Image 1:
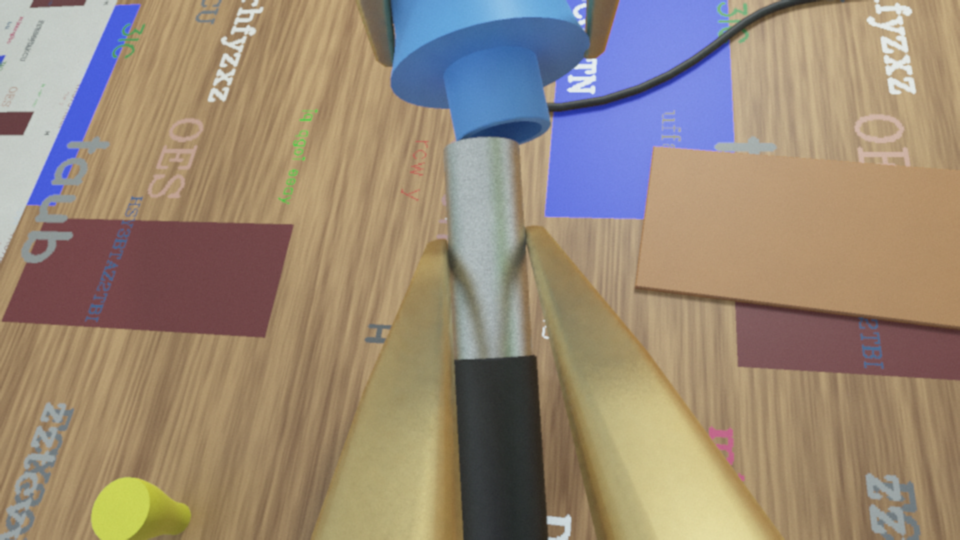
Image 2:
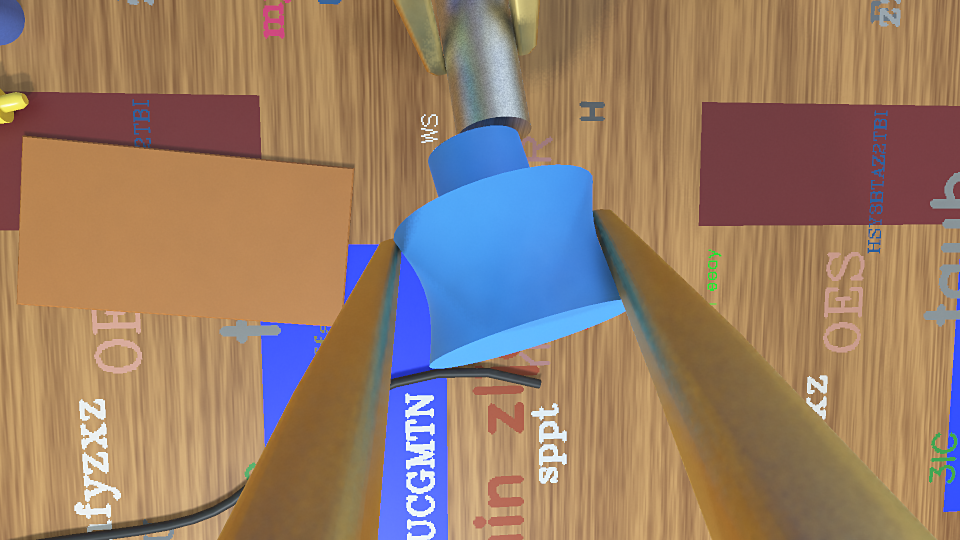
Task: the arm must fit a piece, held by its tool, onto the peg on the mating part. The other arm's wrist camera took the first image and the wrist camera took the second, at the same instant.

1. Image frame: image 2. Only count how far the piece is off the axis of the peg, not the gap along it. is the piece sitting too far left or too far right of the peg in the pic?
too far left
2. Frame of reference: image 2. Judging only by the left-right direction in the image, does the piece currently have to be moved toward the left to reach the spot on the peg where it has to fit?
No
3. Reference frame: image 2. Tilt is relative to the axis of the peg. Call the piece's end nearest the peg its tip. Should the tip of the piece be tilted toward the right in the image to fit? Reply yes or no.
yes
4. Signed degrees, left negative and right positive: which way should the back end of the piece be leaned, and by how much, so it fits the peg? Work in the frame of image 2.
-8°
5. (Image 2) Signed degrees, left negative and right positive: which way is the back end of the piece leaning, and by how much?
+8°
